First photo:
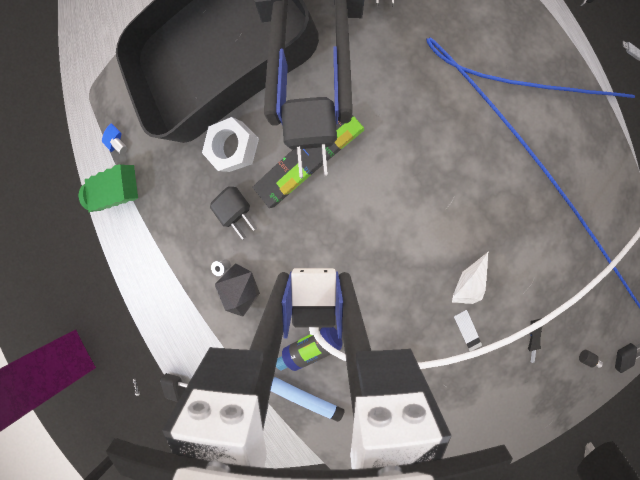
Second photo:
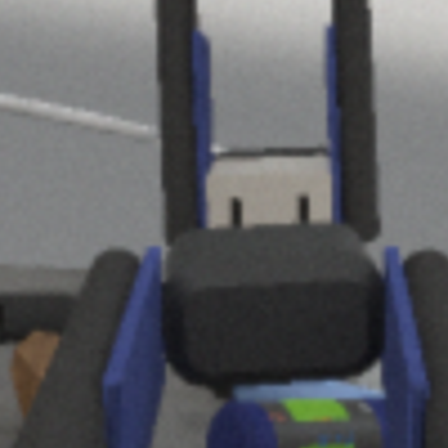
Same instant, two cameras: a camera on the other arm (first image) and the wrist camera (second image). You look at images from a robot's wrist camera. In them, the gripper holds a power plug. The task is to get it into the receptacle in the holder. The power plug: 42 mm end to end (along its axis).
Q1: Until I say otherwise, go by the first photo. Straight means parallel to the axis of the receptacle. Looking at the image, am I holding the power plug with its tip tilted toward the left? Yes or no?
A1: No

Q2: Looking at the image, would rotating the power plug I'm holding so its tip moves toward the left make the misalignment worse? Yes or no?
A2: No

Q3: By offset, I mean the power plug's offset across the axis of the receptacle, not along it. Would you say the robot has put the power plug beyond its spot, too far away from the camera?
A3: No
